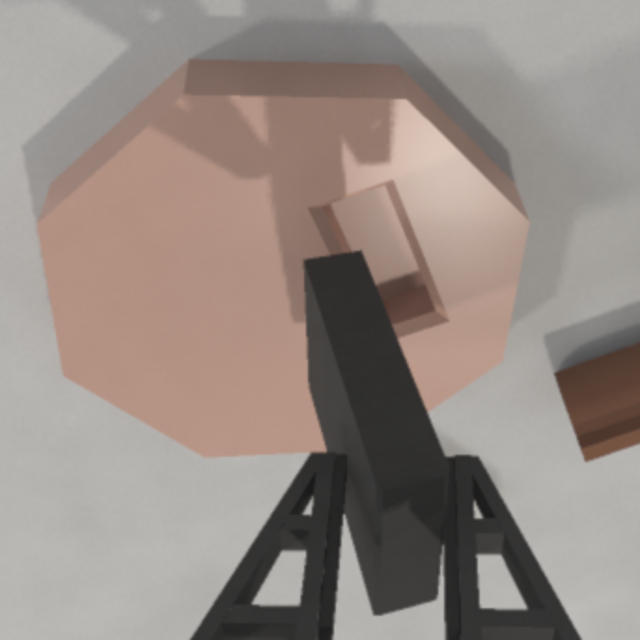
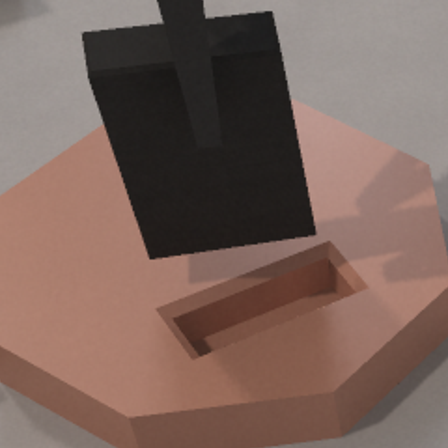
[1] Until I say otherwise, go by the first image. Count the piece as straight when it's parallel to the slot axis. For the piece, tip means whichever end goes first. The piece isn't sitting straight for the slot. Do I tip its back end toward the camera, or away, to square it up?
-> Toward
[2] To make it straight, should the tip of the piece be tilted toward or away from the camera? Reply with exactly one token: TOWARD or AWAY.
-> AWAY
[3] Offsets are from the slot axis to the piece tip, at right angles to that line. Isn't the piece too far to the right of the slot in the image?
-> No
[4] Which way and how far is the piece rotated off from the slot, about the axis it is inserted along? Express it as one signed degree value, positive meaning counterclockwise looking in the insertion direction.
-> -19°
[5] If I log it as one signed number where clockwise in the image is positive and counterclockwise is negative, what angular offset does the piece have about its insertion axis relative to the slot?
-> 19°
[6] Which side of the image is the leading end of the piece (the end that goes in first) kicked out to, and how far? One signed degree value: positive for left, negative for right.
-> 9°
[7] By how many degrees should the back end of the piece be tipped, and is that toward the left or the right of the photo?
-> 9°, toward the left.
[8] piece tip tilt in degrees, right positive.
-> -9
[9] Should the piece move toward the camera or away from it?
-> toward
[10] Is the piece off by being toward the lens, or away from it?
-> Away from the lens, 2.4 mm.
